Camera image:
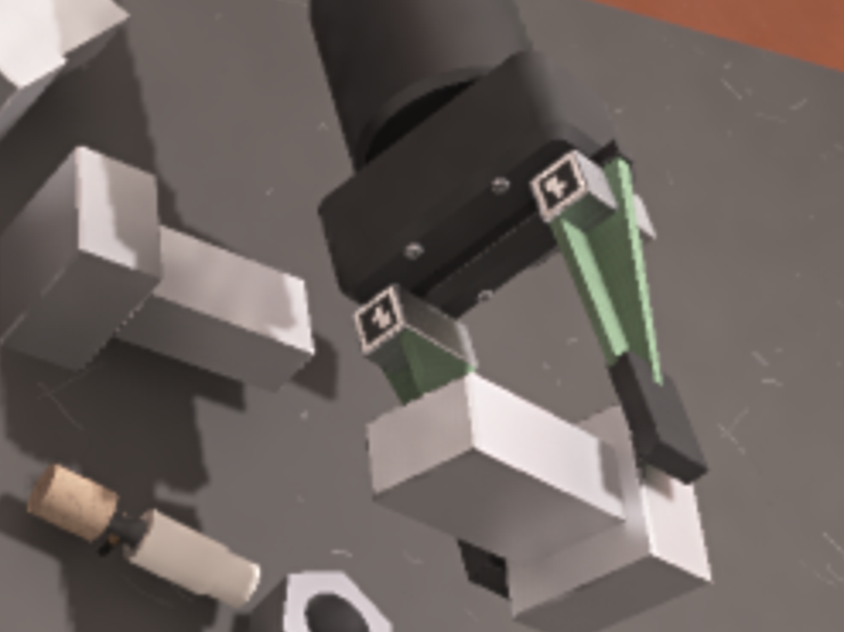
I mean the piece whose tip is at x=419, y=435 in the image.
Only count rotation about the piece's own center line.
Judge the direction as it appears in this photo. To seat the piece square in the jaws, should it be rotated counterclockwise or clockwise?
counterclockwise
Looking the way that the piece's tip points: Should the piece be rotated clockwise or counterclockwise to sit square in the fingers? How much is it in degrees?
clockwise, 12°
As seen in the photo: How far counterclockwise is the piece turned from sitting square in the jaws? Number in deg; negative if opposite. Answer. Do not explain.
-12
